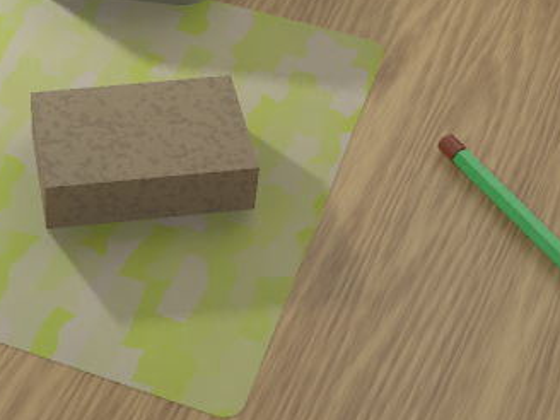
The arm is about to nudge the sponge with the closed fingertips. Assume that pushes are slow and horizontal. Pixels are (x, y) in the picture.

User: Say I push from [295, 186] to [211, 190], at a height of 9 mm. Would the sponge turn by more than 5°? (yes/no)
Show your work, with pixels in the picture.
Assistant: In the picture, it goes mostly left.
The center of mass is at [140, 149]. Projected to the push's height, it's at [140, 157].
The push's line passes below the center of mass.
Pushing left, below the center of mass, turns it clockwise.
Answer: yes
